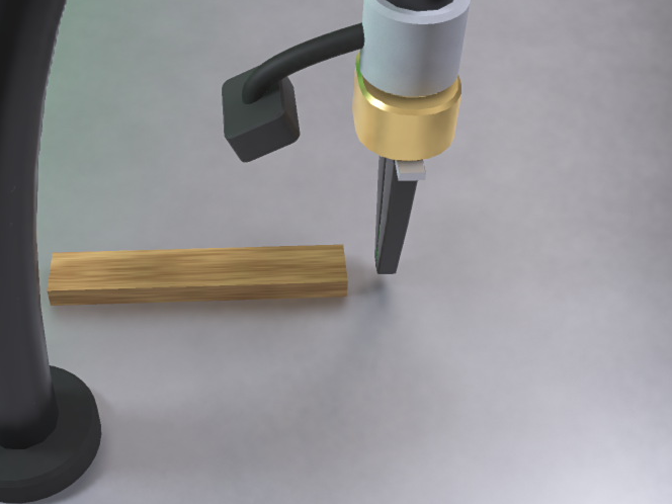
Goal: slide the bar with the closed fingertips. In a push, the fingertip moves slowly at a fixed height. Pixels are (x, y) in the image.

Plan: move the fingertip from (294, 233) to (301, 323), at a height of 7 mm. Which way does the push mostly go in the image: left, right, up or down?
down

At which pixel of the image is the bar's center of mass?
(199, 274)

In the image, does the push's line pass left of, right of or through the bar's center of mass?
Right of it

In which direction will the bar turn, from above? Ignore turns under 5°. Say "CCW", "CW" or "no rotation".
CW
